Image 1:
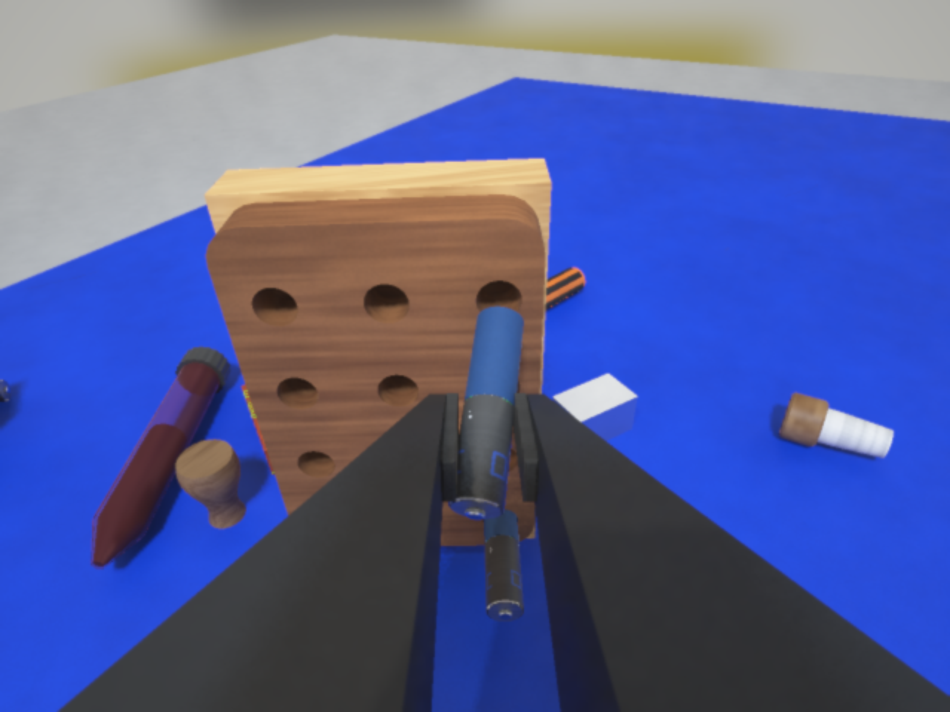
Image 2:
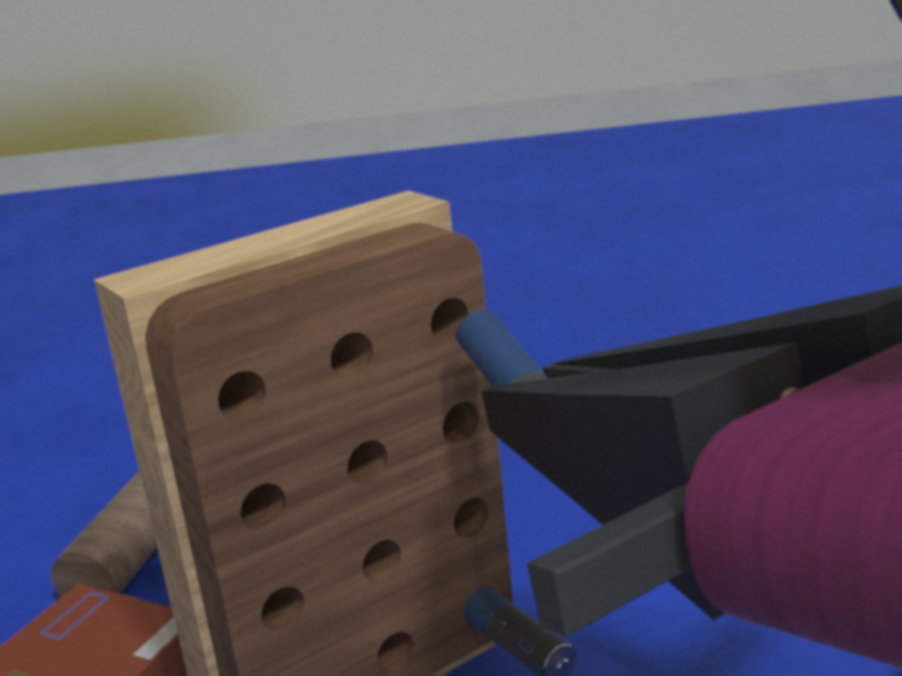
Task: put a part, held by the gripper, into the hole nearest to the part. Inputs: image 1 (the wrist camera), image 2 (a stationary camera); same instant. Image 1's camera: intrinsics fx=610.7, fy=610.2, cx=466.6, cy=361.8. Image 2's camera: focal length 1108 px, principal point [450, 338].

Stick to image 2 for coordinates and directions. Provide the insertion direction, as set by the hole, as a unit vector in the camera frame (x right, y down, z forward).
[-0.59, -0.26, 0.77]
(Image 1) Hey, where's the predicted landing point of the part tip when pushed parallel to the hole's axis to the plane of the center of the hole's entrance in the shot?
[498, 297]
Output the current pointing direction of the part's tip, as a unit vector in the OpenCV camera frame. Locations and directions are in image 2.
[-0.47, -0.60, 0.65]
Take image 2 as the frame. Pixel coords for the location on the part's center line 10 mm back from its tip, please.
[497, 354]
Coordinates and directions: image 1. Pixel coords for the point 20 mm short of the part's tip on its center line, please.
[490, 397]
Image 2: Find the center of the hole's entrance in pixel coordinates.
[450, 320]
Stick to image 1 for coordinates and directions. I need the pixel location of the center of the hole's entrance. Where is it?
[498, 300]
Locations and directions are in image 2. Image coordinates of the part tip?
[475, 327]
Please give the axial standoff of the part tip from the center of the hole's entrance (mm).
9.8
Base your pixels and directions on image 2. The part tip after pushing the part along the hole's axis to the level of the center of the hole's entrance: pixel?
[449, 316]
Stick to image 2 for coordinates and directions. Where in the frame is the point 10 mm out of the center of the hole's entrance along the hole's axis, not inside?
[476, 331]
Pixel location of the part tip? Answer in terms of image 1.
[500, 319]
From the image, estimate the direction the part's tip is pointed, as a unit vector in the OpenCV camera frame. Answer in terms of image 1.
[0.13, -0.84, 0.53]
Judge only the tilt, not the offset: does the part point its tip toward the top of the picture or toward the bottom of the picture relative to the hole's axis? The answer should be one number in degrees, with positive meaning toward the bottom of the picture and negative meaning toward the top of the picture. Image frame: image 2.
-22
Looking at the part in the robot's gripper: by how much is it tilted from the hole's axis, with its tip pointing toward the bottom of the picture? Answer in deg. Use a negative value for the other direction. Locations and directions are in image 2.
-22
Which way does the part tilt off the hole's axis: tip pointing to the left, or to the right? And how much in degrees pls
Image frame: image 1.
9 deg right
